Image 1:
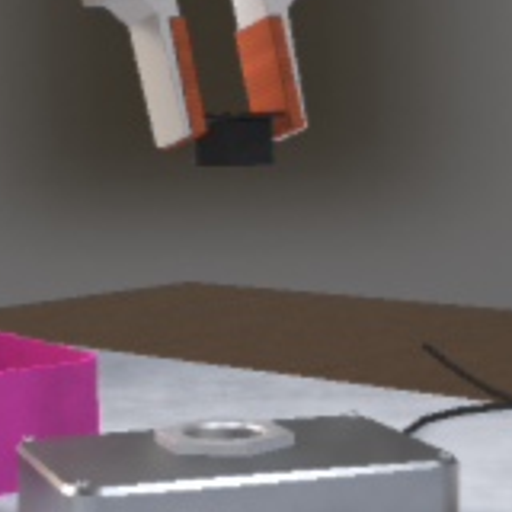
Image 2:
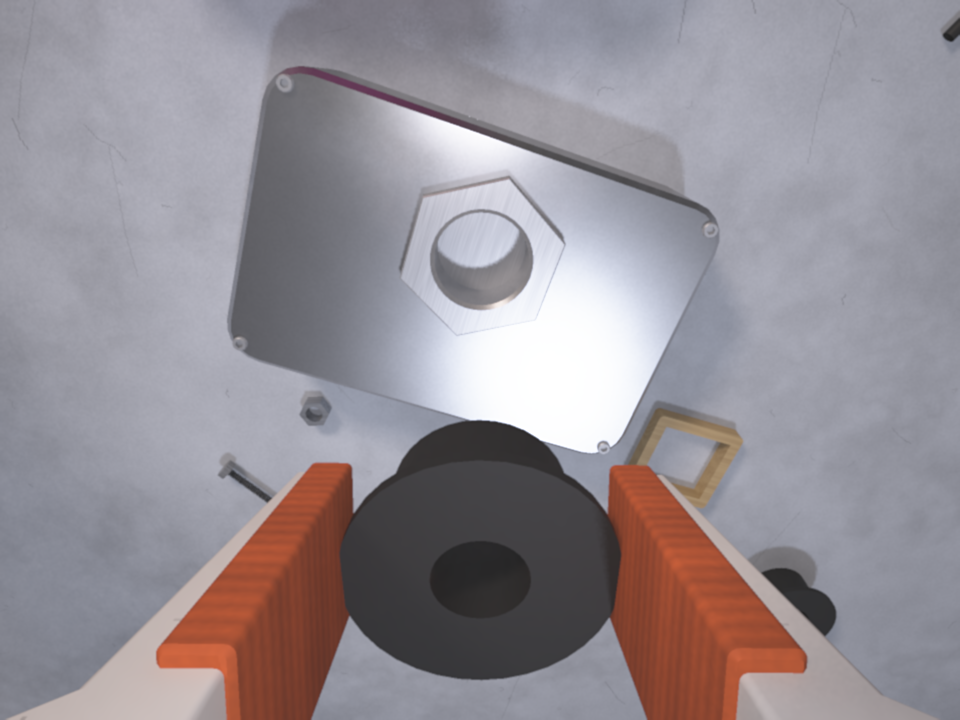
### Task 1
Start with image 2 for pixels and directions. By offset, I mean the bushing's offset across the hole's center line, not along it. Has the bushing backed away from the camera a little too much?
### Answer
Yes
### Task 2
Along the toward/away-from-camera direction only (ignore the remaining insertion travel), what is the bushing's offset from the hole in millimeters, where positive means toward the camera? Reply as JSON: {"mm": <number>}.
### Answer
{"mm": -11.1}
